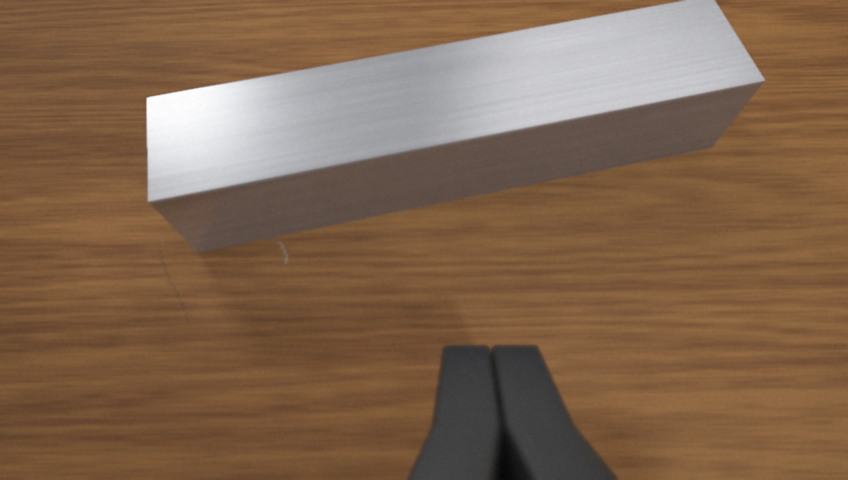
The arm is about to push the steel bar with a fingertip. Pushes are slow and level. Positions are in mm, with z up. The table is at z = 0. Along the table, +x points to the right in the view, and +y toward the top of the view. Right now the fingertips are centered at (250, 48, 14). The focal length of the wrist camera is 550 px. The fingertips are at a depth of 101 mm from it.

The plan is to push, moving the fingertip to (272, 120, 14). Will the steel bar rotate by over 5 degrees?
Yes.
